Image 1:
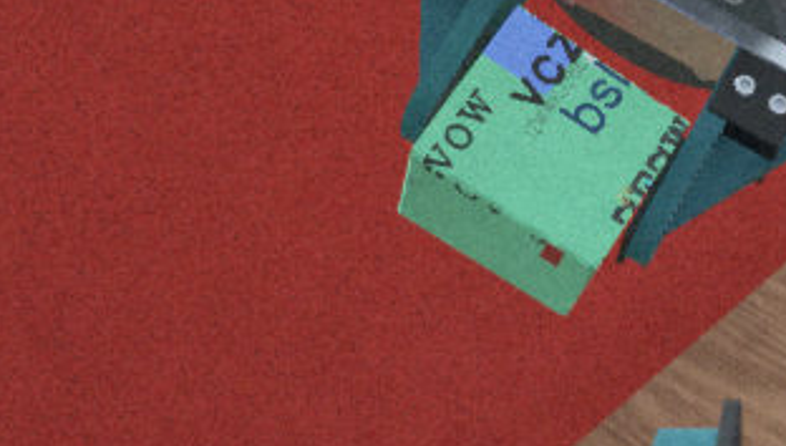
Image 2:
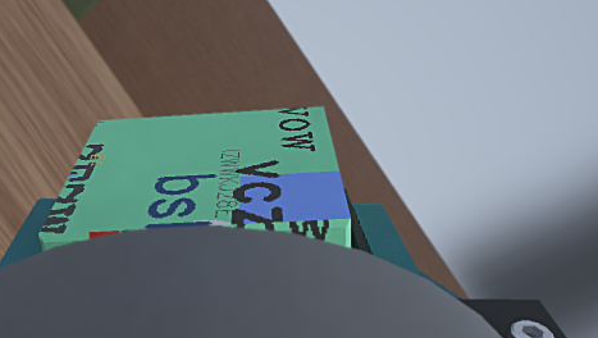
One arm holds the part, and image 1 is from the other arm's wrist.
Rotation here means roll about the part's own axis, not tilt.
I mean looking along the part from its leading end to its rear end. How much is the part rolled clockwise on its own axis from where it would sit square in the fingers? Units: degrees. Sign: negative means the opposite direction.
6
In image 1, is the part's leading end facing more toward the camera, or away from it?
toward
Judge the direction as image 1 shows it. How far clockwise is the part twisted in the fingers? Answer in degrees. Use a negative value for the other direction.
6
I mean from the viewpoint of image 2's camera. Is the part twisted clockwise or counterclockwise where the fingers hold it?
counterclockwise
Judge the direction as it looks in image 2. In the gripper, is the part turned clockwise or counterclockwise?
counterclockwise
